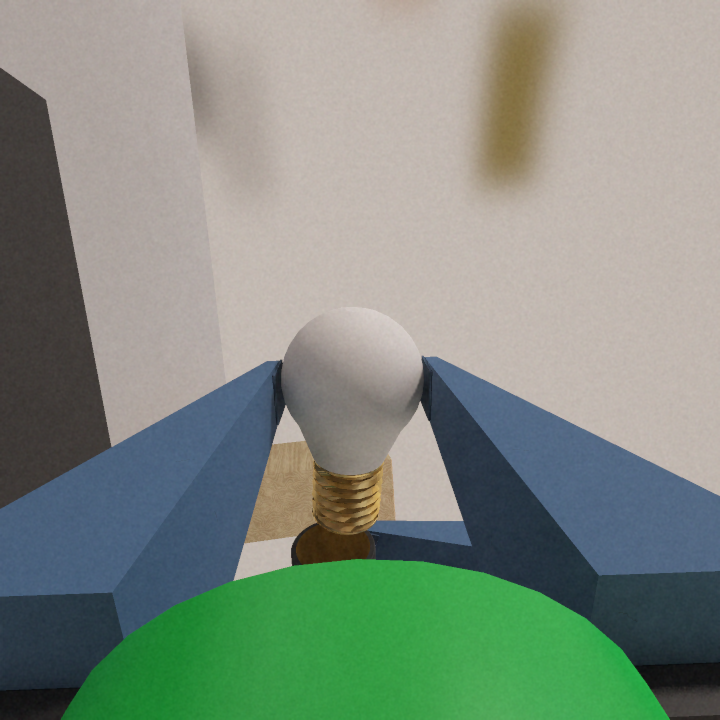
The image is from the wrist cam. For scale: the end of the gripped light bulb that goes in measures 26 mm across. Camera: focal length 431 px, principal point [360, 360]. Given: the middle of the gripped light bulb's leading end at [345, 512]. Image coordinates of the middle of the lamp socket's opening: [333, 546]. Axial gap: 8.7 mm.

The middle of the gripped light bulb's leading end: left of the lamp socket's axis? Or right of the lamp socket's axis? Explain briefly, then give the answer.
Leading end at [345, 512], lamp socket at [333, 546]
Gap along the axis ≈ 8.7 mm
Pushed straight in, it lands at [346, 531]
Its miss has a component of 13.8 px right
Scale that way ≈ 2.65 px/mm
Offset = 13.8 / 2.65 = 5.2 mm
Final answer: right
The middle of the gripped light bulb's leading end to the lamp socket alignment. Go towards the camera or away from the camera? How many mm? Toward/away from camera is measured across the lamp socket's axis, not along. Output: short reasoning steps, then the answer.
Leading end at [345, 512], lamp socket at [333, 546]
Gap along the axis ≈ 8.7 mm
Pushed straight in, it lands at [346, 531]
Its miss has a component of 13.9 px away from the camera
Scale that way ≈ 1.84 px/mm
Offset = 13.9 / 1.84 = 7.6 mm
Final answer: towards, 7.6 mm
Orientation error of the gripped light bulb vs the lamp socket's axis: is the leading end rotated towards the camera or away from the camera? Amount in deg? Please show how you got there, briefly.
If it were straight, the gripped light bulb would be seen about 53° from end-on
It's seen about 50° from end-on
Its rear end leans 53 - 50 = 3° towards the camera, so its leading end points away from the camera
Final answer: away, 3°
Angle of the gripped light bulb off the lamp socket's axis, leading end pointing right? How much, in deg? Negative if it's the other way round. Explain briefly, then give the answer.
Leading end at [345, 512]
50 mm back along its center line: [351, 392]
If it were straight, that would be at [341, 390]
The difference has a component of 10.0 px right
At about 2.91 px/mm, that's 10.0 / 2.91 = 3.4 mm
Its rear end leans asin(3.4 / 50) = 4° that way, so its leading end points left
Final answer: -4
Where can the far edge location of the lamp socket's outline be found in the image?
[332, 521]
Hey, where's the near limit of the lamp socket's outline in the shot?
[333, 574]
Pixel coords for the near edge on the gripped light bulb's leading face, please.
[347, 534]
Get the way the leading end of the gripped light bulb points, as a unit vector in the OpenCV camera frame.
[-0.05, 0.94, 0.35]
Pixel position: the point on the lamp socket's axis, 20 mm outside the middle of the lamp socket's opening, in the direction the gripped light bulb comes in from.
[331, 499]
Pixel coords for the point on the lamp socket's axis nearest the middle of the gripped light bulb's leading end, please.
[332, 526]
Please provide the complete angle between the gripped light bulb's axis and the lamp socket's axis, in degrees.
5°
